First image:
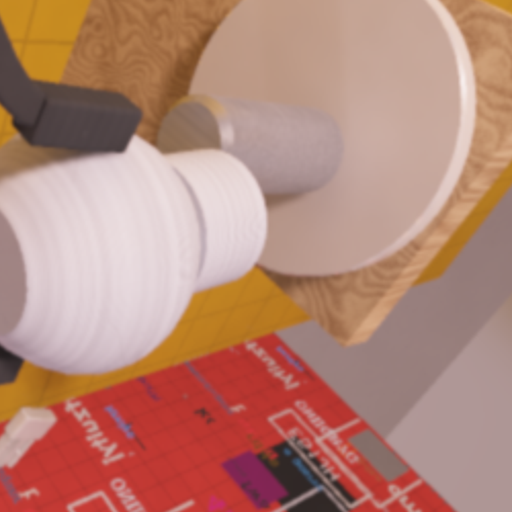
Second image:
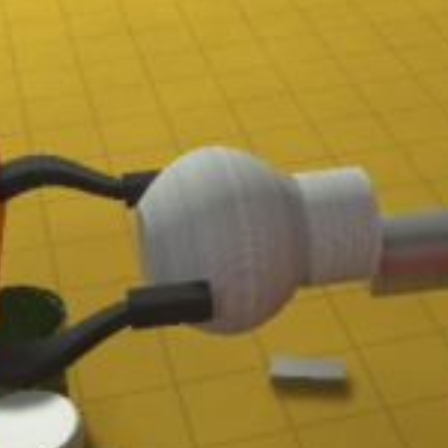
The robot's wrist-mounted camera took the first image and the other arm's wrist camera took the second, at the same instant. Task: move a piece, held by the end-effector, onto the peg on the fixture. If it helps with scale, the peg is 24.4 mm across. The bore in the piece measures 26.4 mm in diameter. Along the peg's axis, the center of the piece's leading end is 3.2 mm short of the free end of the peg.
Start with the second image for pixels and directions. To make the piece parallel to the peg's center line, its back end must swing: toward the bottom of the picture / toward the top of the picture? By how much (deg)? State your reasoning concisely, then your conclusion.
Leading end at (362, 223)
50 mm back along its center line: (186, 247)
If it were straight, that would be at (184, 243)
The difference has a component of 4.6 px toward the bottom of the picture
At about 3.76 px/mm, that's 4.6 / 3.76 = 1.2 mm
Its back end leans asin(1.2 / 50) = 1° that way, so its leading end points toward the top of the picture
Answer: Up, 1 degree

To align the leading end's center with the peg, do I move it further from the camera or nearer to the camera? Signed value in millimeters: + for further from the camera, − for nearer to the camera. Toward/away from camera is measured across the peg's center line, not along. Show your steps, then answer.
The second image: leading end at (362, 223), peg at (364, 258)
The first image: leading end at (210, 216), peg at (187, 144)
Let g be the gap along the axis, d the offset away from the second image's camera, and s the offset downward in the second image
s ≈ -9.9 mm
In the second image it looks -0.4 mm out along the axis: 0.98 g + 0.21 d = -0.4
In the first image it looks 16.2 mm across the axis (down is positive): -1.0 d + 0.1 s = 16.2
Solving: g = 3.3 mm, d = -17.2 mm
Answer: 17.2

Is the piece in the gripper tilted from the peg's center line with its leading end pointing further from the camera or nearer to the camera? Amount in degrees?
Further, 7 degrees
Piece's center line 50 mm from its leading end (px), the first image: (36, 256)
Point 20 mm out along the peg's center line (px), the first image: (128, 141)
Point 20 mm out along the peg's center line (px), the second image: (298, 266)
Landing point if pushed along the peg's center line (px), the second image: (373, 222)
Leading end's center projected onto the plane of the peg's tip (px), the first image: (219, 216)

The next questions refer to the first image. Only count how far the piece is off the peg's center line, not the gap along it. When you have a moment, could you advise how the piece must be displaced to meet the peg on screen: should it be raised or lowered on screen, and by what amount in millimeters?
Raised, 17.0 mm

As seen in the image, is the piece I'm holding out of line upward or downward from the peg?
downward

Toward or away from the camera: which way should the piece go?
Away from the camera

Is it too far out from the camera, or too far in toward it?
Too far in toward the camera, 10.3 mm.
